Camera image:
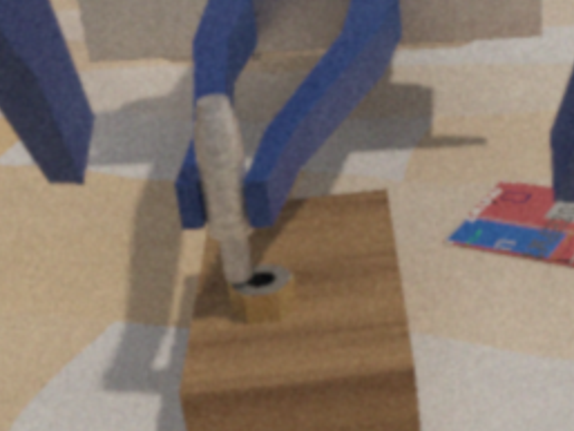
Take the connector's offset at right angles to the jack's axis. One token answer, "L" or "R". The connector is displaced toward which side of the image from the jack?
L
